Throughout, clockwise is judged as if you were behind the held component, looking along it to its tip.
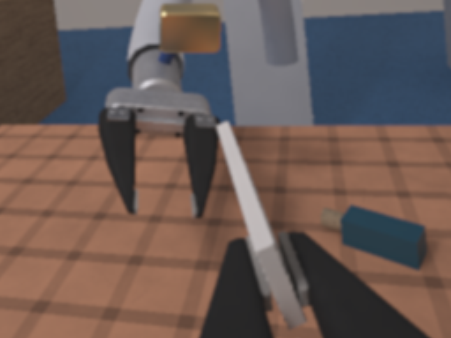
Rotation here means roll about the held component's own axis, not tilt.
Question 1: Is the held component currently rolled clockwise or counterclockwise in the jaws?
counterclockwise
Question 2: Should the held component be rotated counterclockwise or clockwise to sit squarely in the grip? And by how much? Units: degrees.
clockwise, 17°
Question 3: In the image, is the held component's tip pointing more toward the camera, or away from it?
away
